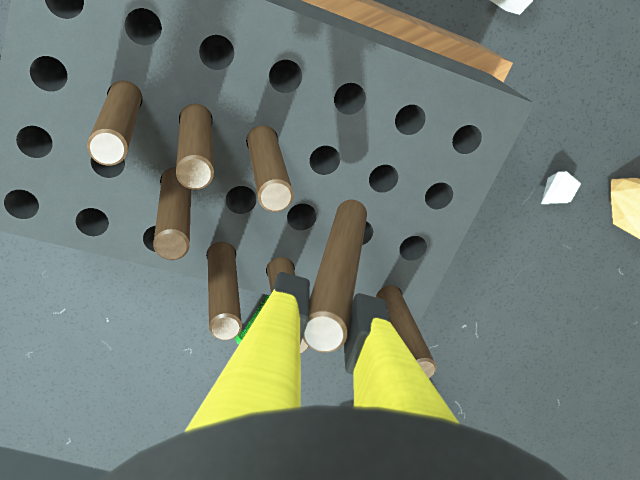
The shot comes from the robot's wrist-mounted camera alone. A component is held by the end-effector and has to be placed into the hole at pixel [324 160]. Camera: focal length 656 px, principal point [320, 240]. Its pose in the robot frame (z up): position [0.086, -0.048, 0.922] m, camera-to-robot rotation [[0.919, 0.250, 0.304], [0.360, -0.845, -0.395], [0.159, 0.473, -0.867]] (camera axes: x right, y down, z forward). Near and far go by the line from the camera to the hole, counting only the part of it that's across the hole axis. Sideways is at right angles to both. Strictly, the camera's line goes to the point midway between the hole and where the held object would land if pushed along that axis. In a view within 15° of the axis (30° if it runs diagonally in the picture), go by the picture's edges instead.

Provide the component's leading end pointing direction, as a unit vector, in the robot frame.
[0.30, -0.02, -0.95]
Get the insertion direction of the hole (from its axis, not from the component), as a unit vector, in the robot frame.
[0.00, 0.00, -1.00]
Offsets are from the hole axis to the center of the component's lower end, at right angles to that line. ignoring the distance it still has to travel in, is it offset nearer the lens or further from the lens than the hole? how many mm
further from the lens, 10.8 mm
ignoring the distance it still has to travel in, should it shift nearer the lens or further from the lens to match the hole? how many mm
nearer the lens, 10.8 mm
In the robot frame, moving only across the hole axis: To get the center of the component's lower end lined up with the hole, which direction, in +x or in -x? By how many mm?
-x, 8.2 mm
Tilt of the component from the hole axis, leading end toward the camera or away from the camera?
Away
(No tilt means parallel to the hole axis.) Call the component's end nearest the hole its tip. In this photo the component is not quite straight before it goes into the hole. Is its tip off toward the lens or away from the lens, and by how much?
Away from the lens, 13°
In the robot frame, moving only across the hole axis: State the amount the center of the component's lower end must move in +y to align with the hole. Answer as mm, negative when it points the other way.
+7.1
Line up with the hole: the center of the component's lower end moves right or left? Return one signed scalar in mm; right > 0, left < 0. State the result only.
-0.9
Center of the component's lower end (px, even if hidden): [351, 213]
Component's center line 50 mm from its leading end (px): [336, 277]
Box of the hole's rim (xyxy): [309, 145, 340, 174]
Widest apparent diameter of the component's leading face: 25 px
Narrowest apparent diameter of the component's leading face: 24 px
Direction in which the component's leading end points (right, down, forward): [0.12, -0.36, 0.93]
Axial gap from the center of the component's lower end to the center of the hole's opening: 22.5 mm
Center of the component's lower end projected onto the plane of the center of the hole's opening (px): [338, 185]
